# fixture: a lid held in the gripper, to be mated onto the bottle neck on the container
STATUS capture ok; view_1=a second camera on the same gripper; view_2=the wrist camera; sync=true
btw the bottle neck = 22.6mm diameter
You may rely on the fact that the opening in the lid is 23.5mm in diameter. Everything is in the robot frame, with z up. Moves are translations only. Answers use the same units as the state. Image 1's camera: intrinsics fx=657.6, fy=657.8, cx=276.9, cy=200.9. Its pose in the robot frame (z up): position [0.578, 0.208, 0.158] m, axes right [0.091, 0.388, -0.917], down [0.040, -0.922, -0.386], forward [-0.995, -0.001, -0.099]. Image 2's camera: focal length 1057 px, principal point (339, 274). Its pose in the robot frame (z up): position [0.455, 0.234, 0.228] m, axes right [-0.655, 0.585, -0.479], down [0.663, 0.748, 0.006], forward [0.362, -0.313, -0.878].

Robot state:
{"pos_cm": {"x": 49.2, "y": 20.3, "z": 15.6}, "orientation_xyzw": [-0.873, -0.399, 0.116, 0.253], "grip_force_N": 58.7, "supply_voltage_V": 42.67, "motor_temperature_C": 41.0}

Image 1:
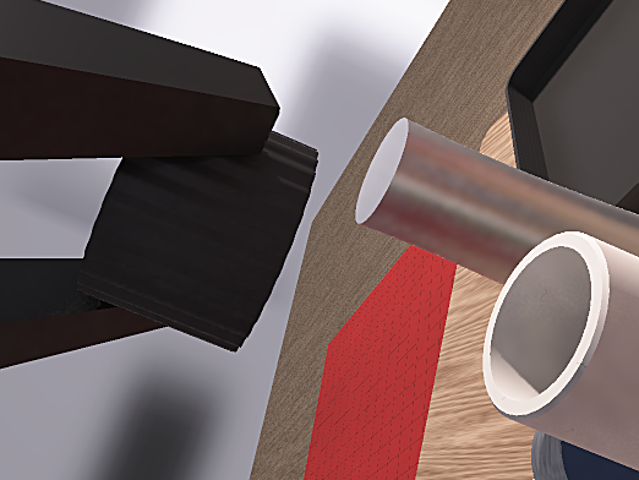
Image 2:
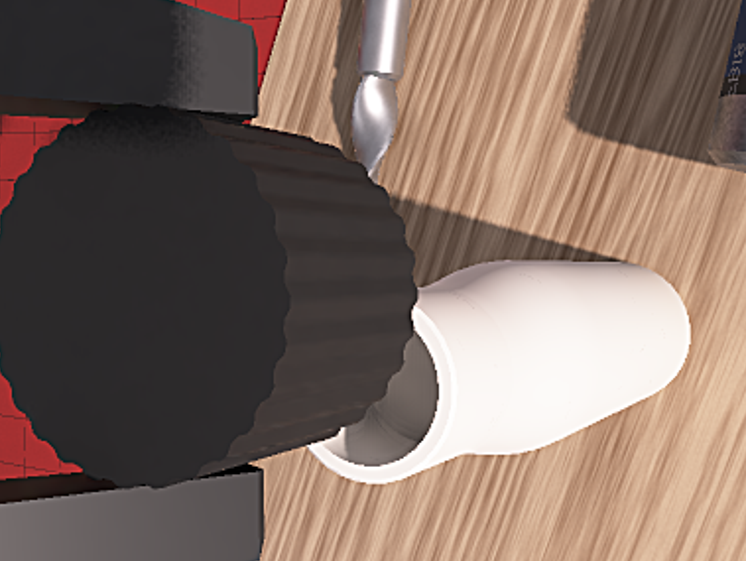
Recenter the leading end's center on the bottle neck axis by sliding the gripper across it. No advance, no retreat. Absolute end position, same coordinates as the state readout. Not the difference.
{"x": 50.4, "y": 20.8, "z": 15.6}

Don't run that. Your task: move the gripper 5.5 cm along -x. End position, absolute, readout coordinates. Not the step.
{"x": 43.7, "y": 20.3, "z": 15.6}
